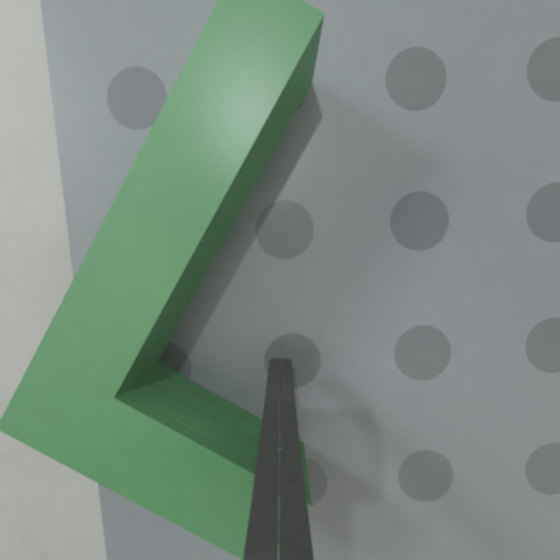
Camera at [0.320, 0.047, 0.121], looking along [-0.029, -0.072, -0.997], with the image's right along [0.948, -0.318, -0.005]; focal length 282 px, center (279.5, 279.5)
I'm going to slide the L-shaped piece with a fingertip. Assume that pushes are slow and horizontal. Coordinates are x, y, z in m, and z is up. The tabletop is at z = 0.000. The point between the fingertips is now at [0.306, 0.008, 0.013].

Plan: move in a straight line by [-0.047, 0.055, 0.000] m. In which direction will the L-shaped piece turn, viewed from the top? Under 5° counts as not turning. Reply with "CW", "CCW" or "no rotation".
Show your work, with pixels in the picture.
The push goes from [280, 361] to [118, 267].
In the picture, it goes mostly left.
The center of mass is at [182, 308].
The push's line passes through the center of mass.
Pushing left, through the center of mass, slides it with almost no turn.
Answer: no rotation
